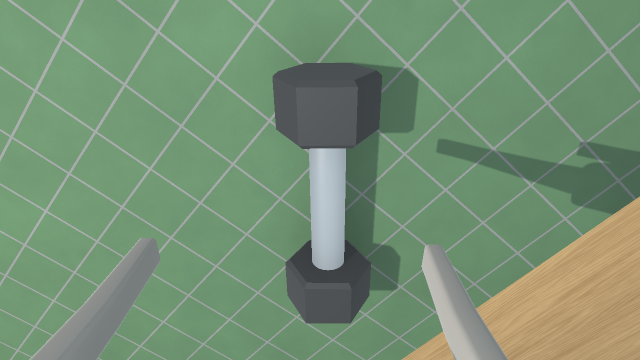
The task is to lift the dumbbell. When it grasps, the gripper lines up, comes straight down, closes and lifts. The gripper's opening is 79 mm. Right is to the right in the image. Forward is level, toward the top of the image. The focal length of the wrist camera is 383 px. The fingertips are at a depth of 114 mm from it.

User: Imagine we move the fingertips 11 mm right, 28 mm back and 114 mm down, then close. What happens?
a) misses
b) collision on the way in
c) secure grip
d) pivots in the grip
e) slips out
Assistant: a

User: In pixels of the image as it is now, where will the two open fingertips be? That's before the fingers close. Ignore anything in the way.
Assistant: [260, 169] and [393, 172]

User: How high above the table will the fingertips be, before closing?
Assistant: 51 mm

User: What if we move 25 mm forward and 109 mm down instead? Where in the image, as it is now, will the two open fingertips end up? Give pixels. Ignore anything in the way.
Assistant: [231, 82] and [383, 85]

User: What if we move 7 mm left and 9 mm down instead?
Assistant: [147, 232] and [394, 238]

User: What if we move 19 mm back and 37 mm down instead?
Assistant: [203, 231] and [397, 235]

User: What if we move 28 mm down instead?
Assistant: [189, 202] and [406, 207]
